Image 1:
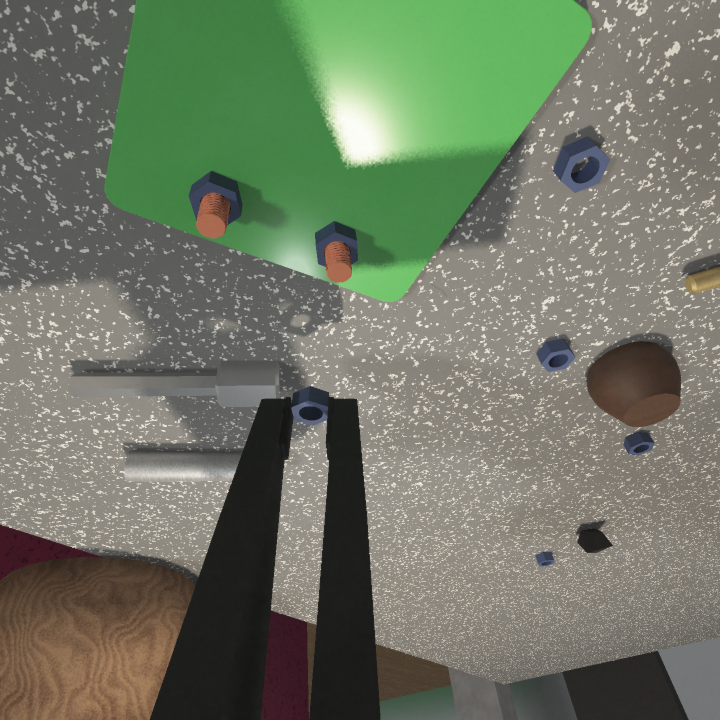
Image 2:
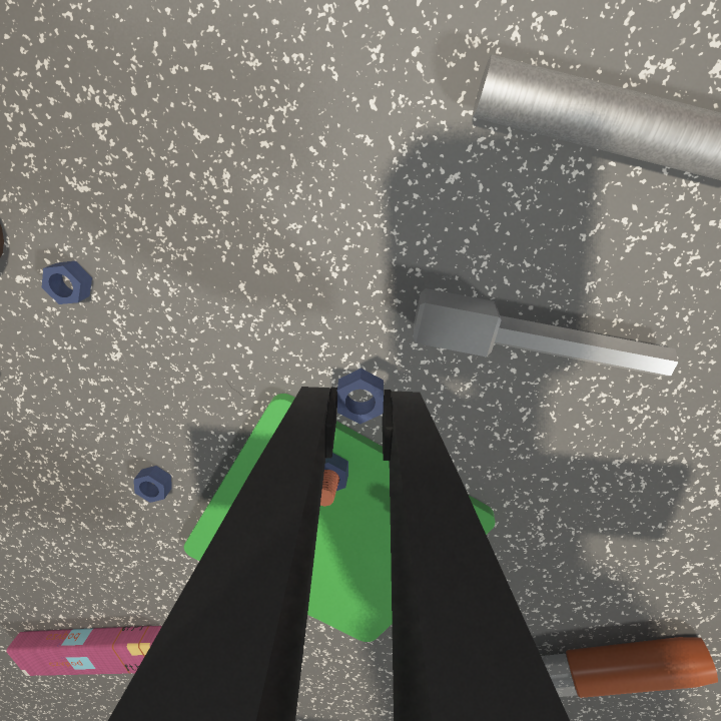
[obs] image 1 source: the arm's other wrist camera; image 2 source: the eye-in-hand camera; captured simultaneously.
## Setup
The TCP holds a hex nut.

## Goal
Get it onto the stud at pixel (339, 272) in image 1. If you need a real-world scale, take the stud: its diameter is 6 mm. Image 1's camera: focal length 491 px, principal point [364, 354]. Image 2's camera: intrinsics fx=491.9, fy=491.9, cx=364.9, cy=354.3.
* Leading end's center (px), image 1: [312, 398]
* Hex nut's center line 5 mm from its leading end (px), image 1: [310, 413]
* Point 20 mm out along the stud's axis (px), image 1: [346, 335]
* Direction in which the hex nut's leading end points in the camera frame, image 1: [0.00, -0.73, 0.68]
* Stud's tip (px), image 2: [323, 498]
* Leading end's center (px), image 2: [360, 389]
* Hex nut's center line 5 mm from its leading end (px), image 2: [360, 401]
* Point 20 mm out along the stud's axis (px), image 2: [306, 559]
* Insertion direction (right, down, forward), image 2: [0.12, -0.44, 0.89]
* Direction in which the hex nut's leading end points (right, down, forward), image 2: [0.02, -0.45, 0.89]
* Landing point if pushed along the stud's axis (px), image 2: [363, 378]
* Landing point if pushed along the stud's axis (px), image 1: [311, 383]

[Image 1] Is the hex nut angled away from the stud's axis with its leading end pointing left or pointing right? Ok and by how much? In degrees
6 deg right

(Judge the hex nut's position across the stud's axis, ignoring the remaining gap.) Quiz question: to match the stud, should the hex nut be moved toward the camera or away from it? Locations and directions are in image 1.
Toward it

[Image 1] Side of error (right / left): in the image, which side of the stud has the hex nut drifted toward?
Left

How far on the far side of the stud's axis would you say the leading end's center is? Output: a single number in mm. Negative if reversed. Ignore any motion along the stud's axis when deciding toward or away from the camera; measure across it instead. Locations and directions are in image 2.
-38.5
